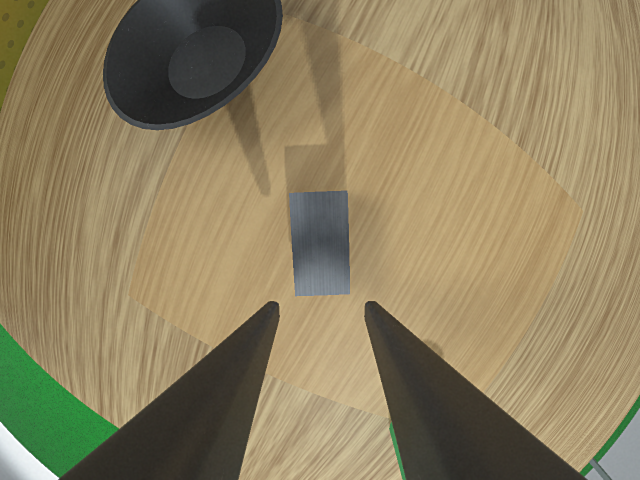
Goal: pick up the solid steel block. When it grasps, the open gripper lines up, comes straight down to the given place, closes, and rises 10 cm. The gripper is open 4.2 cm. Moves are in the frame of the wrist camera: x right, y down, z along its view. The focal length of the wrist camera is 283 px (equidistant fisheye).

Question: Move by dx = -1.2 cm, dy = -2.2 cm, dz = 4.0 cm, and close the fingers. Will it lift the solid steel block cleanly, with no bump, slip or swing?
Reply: No

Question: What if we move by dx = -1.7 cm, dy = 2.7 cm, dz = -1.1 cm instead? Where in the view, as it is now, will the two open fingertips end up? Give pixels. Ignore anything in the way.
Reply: (244, 366) and (331, 369)

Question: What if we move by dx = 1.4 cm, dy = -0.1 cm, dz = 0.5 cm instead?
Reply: (307, 307) and (389, 305)

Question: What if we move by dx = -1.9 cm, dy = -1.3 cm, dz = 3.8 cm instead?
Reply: (258, 275) and (325, 275)

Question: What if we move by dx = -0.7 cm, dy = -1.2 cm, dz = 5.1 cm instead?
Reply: (279, 274) and (342, 274)

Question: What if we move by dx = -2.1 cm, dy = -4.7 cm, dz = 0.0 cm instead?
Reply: (237, 215) and (322, 214)

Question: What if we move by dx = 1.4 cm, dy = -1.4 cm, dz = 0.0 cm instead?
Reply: (307, 282) and (392, 281)

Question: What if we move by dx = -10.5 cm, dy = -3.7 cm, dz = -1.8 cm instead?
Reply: (89, 235) and (146, 234)
